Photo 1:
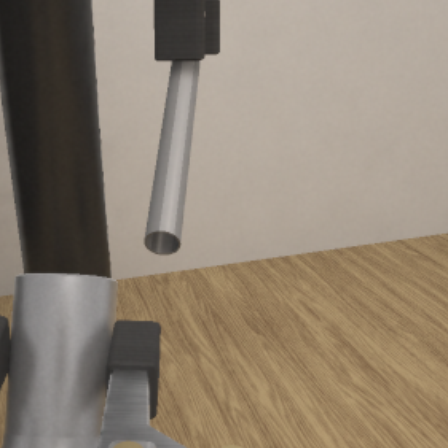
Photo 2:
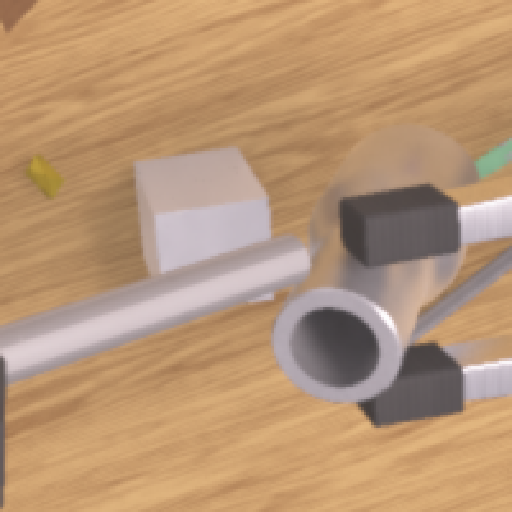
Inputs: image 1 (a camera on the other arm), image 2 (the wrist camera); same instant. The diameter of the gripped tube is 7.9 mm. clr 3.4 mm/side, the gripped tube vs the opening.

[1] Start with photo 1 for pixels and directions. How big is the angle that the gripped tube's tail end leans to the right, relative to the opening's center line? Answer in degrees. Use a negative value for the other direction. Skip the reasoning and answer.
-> 6

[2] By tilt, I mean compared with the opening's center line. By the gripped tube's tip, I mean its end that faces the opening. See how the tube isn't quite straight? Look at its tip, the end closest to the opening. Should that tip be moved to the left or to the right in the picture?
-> Right

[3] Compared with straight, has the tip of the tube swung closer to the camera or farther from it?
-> closer

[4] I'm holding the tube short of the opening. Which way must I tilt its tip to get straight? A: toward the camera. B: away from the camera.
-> B

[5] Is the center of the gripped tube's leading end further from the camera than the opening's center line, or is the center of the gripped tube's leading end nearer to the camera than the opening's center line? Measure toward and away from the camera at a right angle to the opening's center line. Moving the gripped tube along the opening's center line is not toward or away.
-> further

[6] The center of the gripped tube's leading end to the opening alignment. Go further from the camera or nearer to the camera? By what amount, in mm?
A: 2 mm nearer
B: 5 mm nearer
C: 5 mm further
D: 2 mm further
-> A
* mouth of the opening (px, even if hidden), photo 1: (66, 278)
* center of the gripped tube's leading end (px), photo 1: (162, 243)
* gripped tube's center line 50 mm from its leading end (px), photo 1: (181, 99)
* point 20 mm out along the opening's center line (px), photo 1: (72, 185)
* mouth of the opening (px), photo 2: (334, 347)
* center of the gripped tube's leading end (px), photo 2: (291, 258)
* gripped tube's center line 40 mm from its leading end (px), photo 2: (79, 330)
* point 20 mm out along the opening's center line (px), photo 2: (306, 406)
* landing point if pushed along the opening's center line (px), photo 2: (304, 237)
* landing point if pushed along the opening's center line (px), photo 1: (160, 283)

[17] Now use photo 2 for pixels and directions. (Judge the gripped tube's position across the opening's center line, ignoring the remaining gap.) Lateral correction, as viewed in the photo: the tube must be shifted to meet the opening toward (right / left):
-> Right

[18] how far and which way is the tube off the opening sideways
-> 12 mm left
